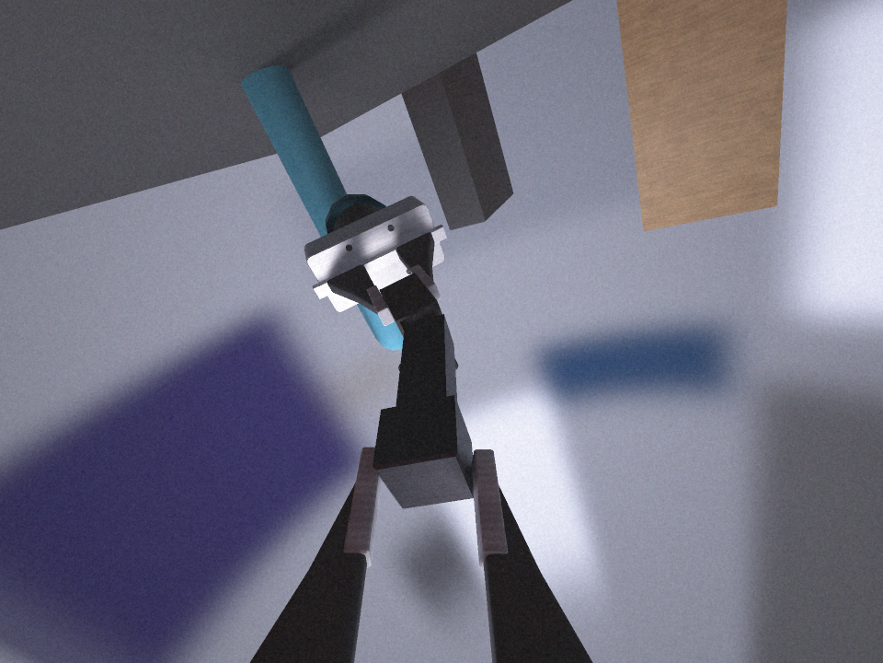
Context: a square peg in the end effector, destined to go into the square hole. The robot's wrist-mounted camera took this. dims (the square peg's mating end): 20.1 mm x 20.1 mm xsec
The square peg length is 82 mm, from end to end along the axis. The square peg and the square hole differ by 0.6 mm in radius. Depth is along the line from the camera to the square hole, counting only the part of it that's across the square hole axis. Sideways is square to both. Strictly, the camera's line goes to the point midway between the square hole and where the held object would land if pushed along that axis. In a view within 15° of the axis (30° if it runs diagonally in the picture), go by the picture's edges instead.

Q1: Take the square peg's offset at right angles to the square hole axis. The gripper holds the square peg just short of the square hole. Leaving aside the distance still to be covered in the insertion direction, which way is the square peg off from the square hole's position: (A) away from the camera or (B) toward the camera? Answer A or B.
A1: B

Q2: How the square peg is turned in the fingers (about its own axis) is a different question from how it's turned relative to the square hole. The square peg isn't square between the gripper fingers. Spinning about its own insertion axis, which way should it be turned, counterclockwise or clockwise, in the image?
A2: clockwise

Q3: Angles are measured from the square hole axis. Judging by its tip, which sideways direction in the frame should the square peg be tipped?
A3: Left

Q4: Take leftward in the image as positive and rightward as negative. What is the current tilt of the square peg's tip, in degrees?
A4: -20°

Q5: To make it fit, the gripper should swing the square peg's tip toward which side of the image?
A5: Left
